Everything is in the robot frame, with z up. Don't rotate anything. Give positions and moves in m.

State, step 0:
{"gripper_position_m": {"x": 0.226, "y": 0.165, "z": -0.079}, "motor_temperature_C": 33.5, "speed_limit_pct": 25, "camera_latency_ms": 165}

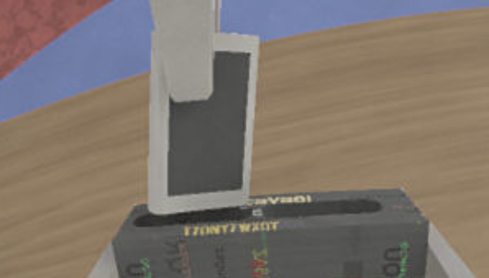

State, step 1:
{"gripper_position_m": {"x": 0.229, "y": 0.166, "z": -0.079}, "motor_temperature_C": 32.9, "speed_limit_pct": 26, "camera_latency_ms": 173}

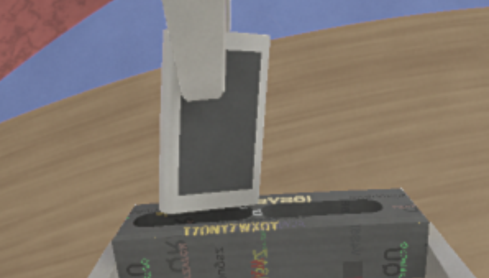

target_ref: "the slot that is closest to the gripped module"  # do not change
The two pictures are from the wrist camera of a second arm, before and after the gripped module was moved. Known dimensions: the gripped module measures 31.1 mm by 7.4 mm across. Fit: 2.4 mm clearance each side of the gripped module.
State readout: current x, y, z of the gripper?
{"x": 0.229, "y": 0.166, "z": -0.079}
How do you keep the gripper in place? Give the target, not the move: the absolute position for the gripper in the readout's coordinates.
{"x": 0.229, "y": 0.166, "z": -0.079}
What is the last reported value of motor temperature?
32.9 C
